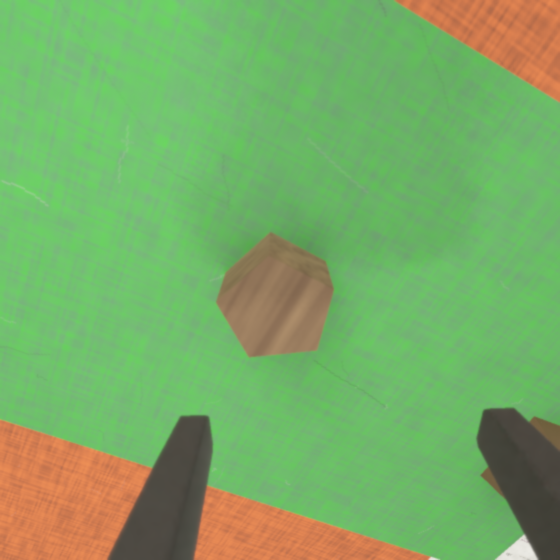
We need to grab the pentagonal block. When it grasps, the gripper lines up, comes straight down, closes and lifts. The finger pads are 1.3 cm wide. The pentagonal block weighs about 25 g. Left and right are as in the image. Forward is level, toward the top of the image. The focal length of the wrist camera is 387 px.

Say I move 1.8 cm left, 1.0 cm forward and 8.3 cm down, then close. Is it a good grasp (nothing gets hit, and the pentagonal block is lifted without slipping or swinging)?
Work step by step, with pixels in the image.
Open fingertips: [199, 266] and [354, 262]
Their height above the table: 0.9 cm
Way in: clear.
The fingers overlap it by 2.1 cm from their tips.
Width at the pads: 4.5 cm
Once gripped, the pads press on it about 5° from head-on.
Weight: about 25 g
Center of mass: [277, 296], 1.2 cm horizontally from the middle of where it's gripped
The pads can hold that.
Answer: Yes
